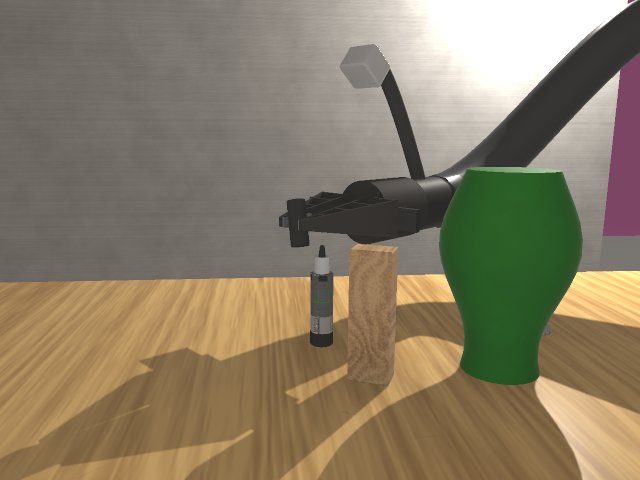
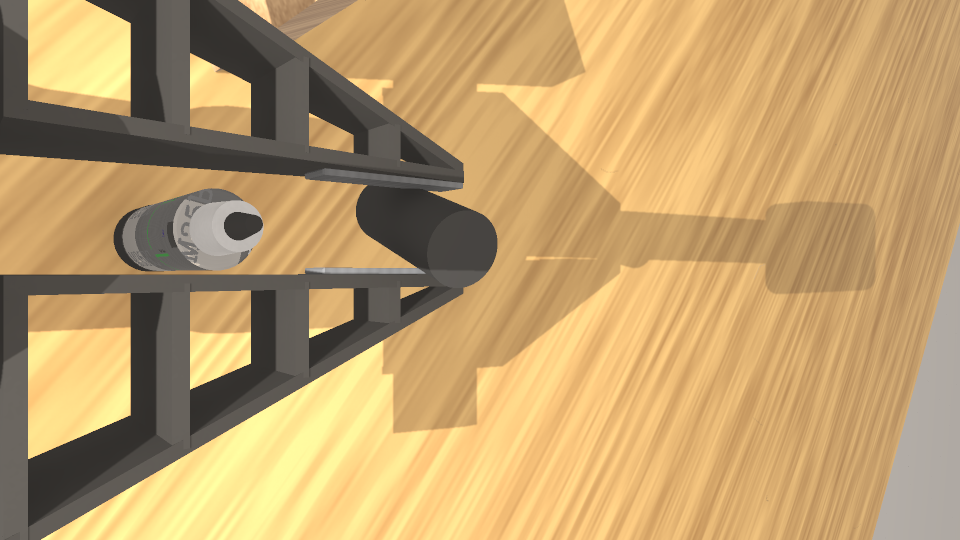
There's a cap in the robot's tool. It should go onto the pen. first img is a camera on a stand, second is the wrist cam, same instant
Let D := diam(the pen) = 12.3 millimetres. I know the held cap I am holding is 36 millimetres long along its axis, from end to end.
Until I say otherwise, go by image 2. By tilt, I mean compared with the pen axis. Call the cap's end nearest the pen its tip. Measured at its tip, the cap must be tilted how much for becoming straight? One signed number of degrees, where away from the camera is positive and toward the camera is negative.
-11°
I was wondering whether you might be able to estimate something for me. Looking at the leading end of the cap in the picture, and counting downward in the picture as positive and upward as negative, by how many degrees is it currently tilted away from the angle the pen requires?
-15°
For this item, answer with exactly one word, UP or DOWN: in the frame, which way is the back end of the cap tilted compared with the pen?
DOWN
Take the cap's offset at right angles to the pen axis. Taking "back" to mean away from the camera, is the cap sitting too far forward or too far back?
too far back
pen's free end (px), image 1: [322, 245]
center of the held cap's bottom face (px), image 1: [300, 246]
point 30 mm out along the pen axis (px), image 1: [322, 209]
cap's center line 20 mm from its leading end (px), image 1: [297, 220]
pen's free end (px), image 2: [254, 223]
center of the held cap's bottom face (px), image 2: [386, 208]
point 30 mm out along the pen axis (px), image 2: [321, 213]
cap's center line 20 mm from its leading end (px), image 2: [424, 229]
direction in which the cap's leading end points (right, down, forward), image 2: [-0.50, -0.28, 0.82]
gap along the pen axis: 4.3 mm
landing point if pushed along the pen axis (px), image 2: [376, 210]
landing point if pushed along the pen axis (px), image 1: [300, 251]
